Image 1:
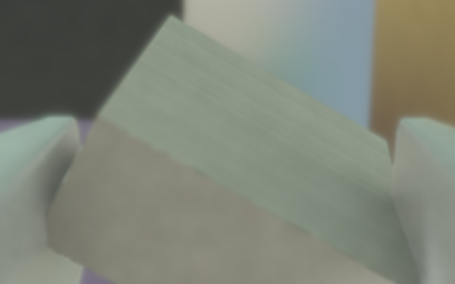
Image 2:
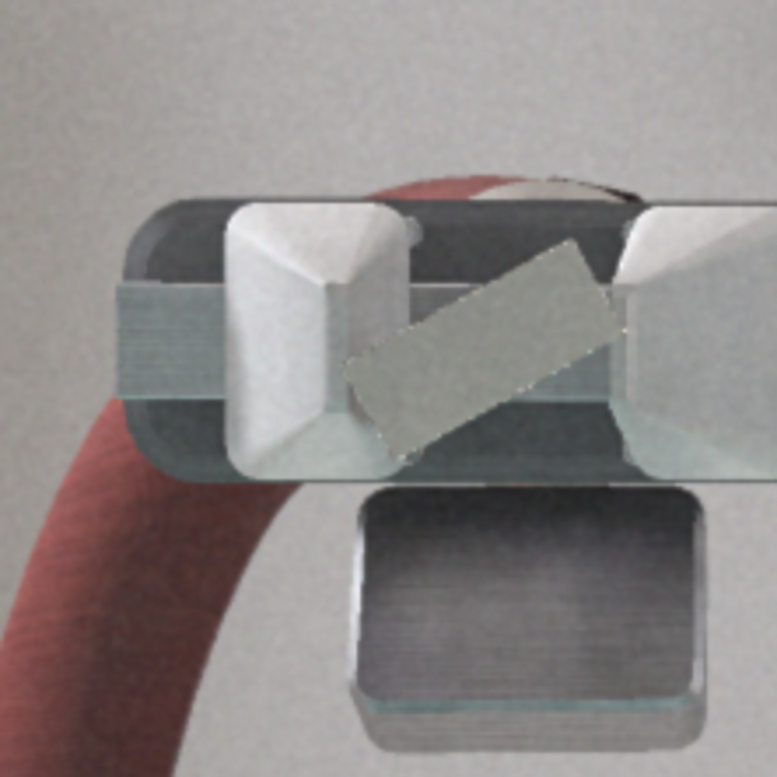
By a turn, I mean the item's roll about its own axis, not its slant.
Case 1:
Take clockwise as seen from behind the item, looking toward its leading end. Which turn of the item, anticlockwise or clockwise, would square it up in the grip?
Anticlockwise
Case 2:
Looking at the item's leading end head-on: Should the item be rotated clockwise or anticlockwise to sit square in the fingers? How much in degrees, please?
Clockwise, 30 degrees
